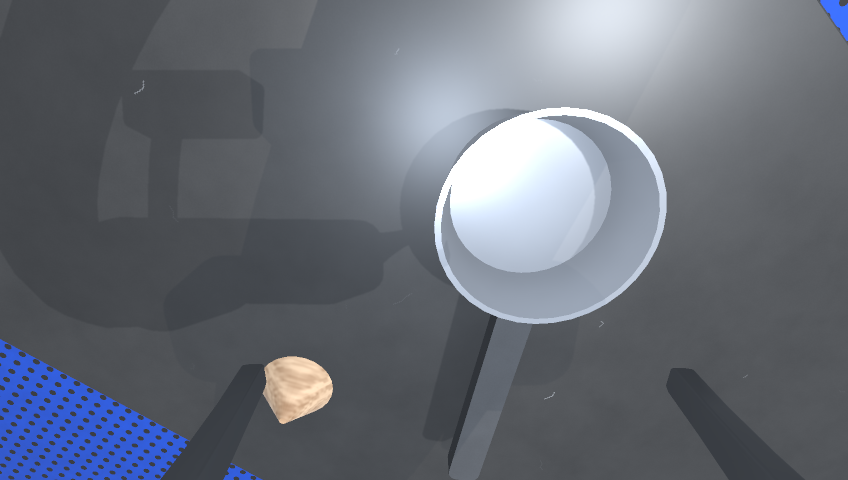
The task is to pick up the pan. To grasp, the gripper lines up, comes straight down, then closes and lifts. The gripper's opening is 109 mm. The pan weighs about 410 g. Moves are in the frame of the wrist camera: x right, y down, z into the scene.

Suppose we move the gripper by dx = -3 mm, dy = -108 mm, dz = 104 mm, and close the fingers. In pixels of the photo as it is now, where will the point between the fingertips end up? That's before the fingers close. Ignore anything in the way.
[440, 101]

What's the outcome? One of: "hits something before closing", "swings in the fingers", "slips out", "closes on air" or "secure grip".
hits something before closing

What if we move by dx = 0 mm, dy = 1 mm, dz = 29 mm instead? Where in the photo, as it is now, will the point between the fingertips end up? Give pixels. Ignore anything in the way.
[458, 352]

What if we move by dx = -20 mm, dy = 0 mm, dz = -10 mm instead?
[389, 388]
